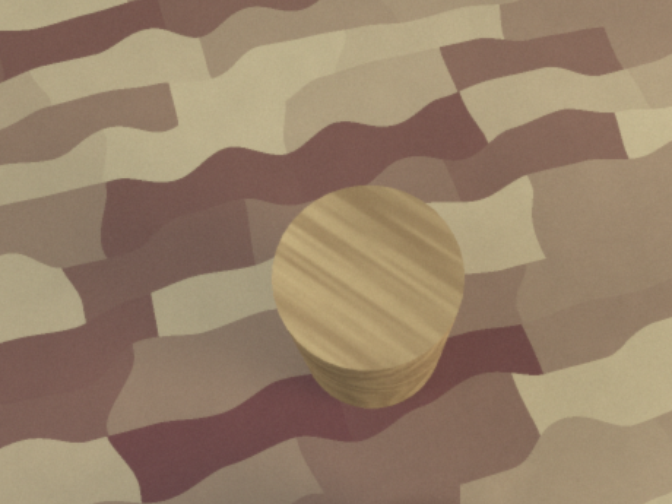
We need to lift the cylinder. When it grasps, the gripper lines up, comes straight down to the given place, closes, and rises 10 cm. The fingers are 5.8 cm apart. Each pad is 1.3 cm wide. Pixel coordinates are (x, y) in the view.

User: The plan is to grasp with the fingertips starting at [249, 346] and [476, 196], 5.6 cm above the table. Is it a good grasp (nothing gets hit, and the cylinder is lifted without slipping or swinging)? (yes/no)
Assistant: yes
